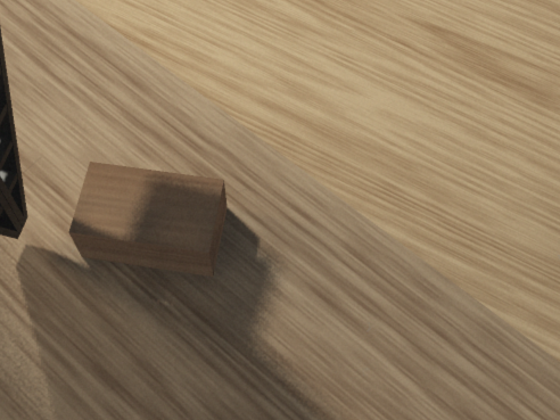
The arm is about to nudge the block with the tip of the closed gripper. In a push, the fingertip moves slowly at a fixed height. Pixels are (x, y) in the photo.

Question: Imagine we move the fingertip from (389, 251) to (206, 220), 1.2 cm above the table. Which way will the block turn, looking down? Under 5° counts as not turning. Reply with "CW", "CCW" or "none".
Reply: none
